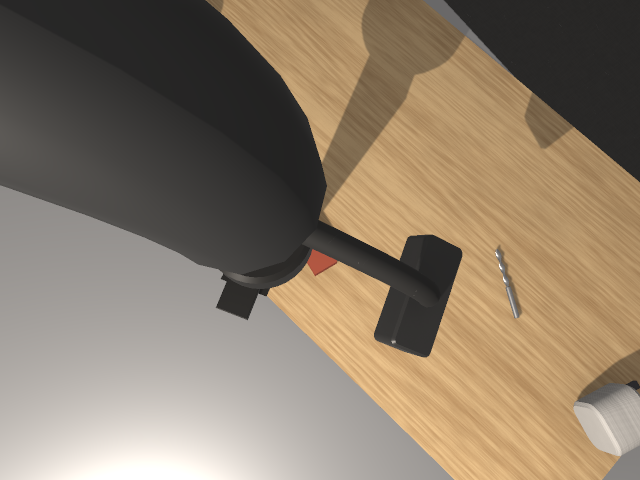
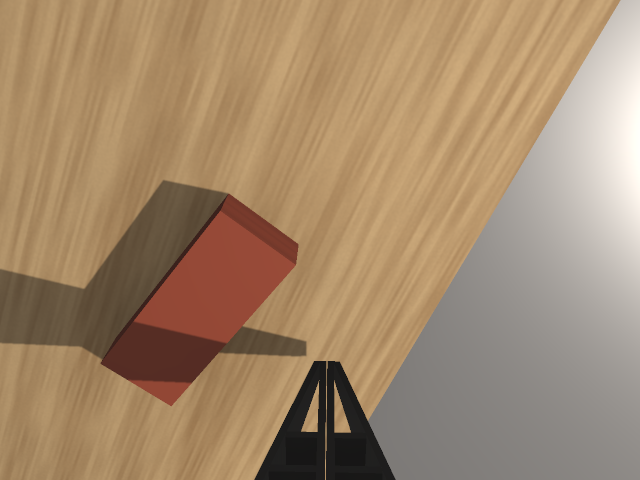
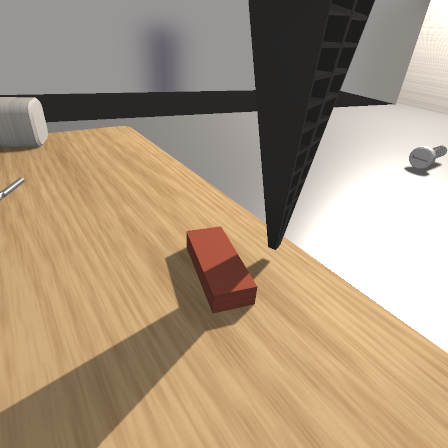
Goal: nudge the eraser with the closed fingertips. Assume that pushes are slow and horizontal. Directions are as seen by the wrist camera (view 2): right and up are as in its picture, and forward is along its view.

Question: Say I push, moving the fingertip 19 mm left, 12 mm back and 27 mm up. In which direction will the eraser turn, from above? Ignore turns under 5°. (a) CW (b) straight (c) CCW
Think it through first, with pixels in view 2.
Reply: The push goes from [326, 368] to [248, 265].
In view 2, it goes mostly up.
The center of mass is at [198, 304].
The push's line passes right of the center of mass.
Pushing up, right of the center of mass, turns it counterclockwise.
Answer: c

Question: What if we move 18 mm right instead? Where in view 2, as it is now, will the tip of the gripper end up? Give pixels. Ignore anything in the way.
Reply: [396, 368]
